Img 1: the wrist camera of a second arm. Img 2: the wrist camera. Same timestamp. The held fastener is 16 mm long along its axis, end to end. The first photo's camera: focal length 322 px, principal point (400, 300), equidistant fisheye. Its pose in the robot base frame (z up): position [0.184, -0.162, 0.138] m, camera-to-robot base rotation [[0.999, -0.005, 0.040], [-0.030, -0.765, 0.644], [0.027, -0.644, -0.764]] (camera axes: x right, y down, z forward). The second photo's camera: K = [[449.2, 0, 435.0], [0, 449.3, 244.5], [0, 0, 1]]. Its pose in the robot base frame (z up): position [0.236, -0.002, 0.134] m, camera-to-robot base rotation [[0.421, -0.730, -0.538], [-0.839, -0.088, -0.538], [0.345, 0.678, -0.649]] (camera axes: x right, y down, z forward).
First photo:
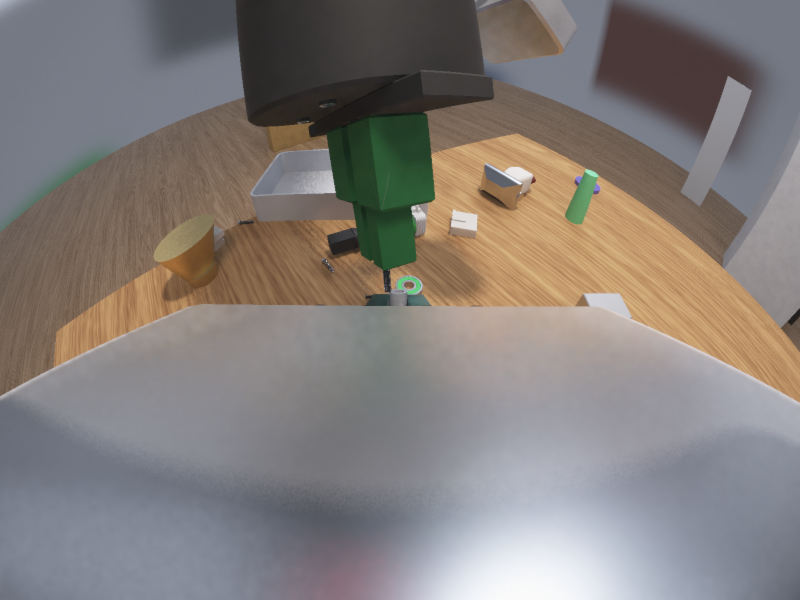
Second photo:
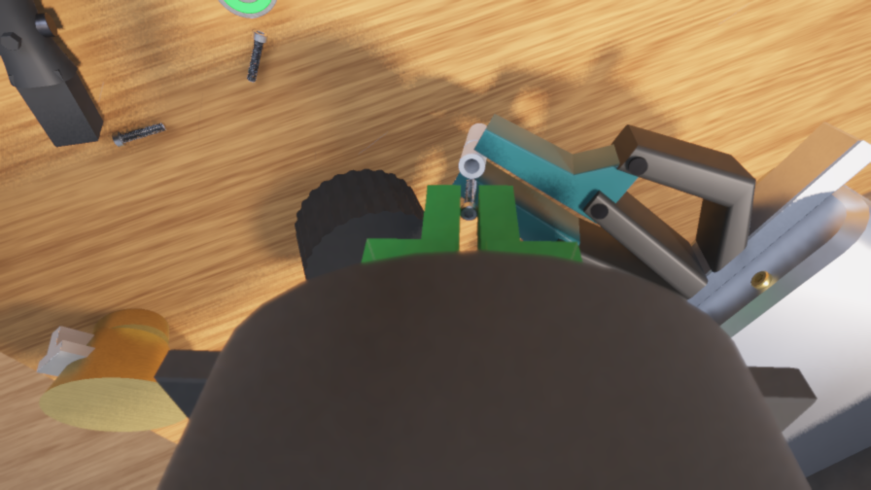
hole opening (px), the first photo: (398, 291)
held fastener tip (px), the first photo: (388, 291)
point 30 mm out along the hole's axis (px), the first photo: (398, 216)
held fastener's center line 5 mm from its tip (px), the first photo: (387, 279)
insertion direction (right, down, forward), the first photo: [-0.01, 0.95, 0.30]
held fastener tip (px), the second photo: (471, 182)
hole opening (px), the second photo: (471, 166)
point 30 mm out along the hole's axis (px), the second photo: (459, 216)
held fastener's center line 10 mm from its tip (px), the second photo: (469, 201)
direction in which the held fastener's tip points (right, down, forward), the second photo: [0.11, -0.62, 0.78]
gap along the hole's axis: 1 mm
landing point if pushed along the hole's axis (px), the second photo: (471, 181)
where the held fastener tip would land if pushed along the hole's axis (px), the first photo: (388, 292)
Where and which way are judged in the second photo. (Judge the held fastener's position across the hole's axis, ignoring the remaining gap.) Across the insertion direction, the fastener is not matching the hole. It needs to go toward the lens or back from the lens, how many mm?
Toward the lens, 5 mm.
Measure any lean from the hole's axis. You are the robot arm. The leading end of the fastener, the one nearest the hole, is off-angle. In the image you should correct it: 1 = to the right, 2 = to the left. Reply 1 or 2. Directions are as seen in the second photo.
1
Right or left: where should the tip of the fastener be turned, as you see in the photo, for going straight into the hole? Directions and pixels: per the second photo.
right
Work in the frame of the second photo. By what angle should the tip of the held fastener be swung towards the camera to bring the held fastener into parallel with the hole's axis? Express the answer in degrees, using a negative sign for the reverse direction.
-6
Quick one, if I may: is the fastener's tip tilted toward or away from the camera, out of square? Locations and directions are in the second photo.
Toward
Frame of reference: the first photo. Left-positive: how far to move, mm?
-4 mm
